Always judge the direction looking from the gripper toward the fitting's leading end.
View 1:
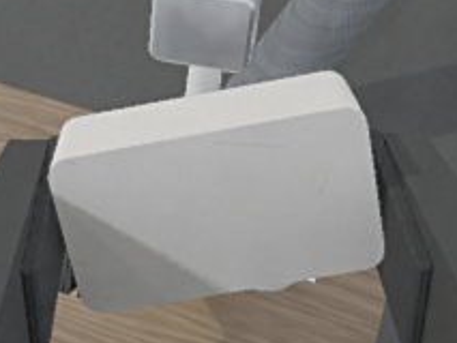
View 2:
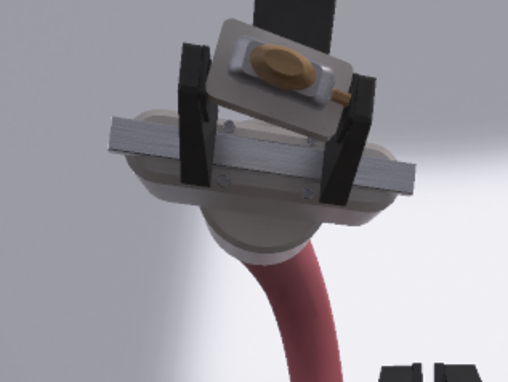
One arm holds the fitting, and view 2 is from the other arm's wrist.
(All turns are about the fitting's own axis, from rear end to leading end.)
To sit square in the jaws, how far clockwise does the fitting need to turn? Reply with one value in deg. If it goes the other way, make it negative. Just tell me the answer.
10
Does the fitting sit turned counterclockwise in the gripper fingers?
yes
